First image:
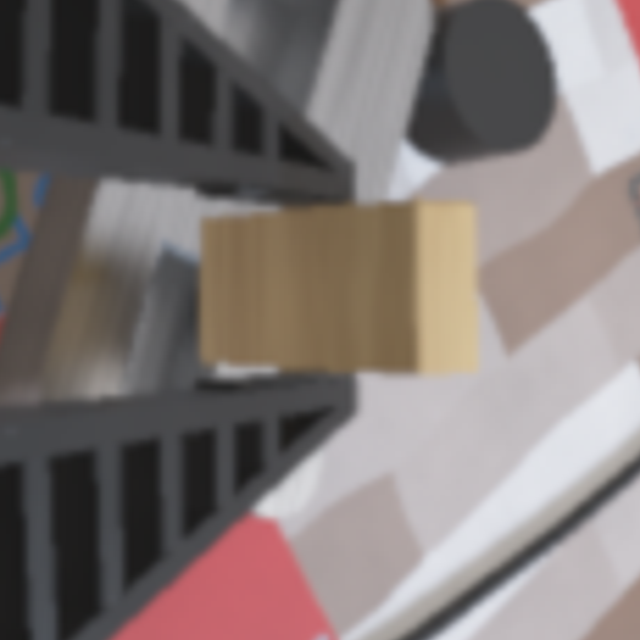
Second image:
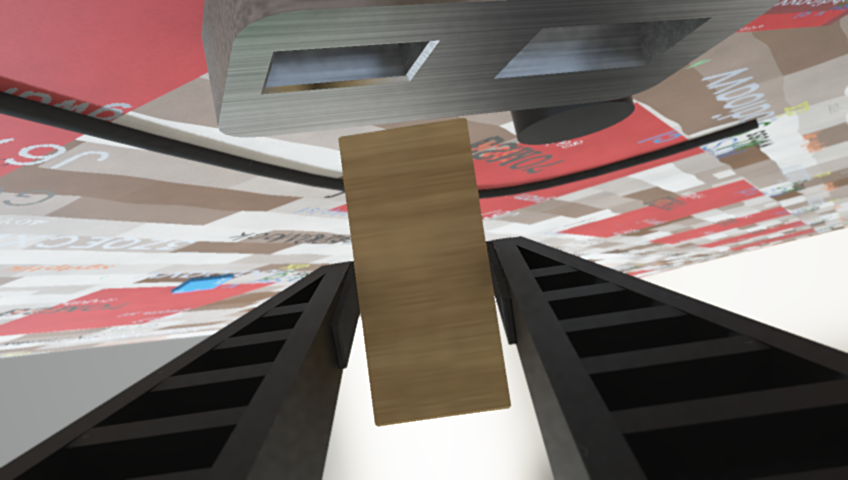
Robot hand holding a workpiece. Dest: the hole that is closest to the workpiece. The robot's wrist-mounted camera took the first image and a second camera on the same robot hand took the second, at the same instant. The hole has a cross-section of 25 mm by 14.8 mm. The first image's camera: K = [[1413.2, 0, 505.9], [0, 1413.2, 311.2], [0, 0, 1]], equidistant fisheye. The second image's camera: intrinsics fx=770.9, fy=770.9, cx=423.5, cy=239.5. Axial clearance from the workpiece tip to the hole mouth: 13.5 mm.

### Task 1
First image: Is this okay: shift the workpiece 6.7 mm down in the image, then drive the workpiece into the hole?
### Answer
No. Swing the workpiece's back end 4° up in the image, pivoting on its leading end. Turn it 22° clockwise, as seen from its back end. Then make that move, and guide it straight in.
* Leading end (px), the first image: (228, 290)
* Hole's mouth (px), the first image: (182, 344)
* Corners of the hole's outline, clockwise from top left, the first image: (165, 245), (242, 283), (200, 441), (118, 409)
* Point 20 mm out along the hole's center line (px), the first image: (265, 336)
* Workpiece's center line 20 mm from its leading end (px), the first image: (318, 289)
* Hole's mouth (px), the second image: (348, 68)
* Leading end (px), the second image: (404, 135)
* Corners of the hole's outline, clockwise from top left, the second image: (278, 53), (433, 43), (406, 80), (266, 92)
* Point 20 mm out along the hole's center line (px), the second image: (372, 184)
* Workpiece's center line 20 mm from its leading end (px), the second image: (422, 258)
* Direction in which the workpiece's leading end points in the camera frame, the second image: [-0.14, -0.98, 0.16]
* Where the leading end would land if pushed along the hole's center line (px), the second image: (387, 56)
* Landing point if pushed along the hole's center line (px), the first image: (175, 298)
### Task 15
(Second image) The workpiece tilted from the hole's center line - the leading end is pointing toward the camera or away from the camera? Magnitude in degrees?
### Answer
1° away
